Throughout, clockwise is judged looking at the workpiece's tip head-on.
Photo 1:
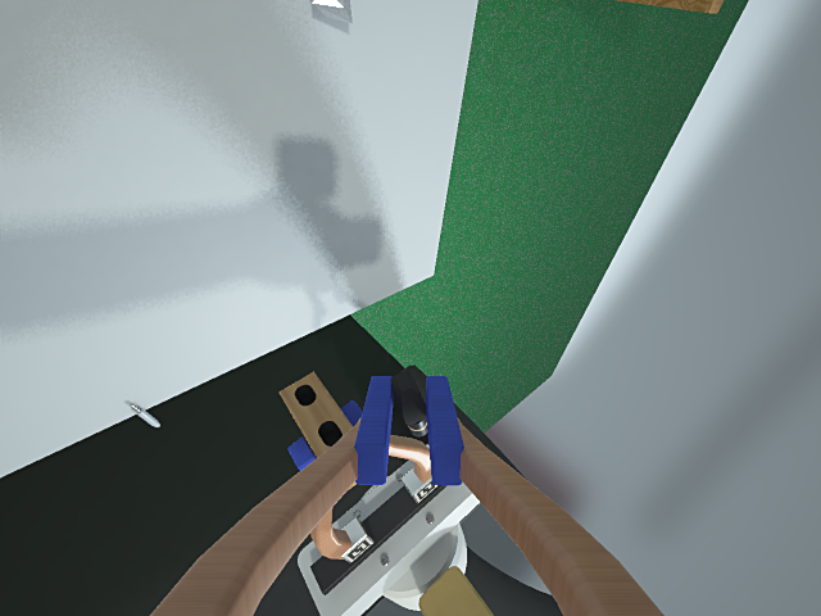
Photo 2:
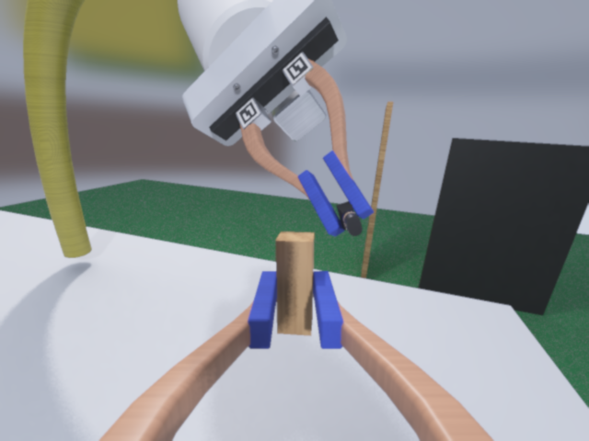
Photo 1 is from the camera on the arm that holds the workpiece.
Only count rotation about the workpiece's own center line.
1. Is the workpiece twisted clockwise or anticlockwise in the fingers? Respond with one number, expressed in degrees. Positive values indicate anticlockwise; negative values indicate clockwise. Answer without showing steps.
-20
